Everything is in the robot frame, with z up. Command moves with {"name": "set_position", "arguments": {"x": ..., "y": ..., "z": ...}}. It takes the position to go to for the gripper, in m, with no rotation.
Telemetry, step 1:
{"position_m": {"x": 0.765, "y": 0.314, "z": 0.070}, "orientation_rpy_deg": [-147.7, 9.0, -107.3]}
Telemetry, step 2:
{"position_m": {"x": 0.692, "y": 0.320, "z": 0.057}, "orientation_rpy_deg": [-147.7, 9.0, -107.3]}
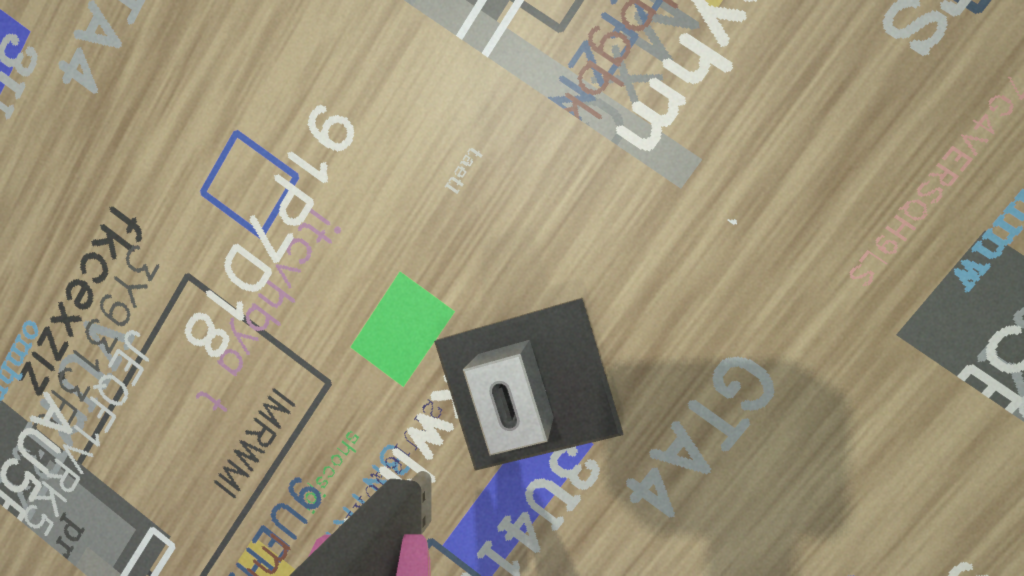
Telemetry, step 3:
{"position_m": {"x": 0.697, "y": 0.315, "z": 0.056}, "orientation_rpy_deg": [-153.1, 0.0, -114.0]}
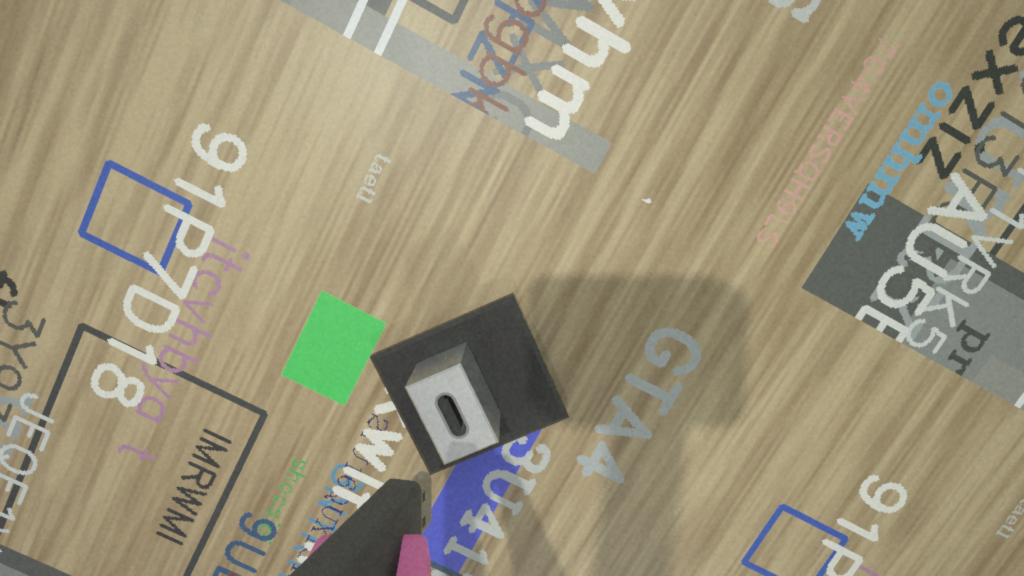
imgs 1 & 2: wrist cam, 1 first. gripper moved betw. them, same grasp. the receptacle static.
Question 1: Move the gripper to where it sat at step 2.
{"name": "set_position", "arguments": {"x": 0.692, "y": 0.320, "z": 0.057}}
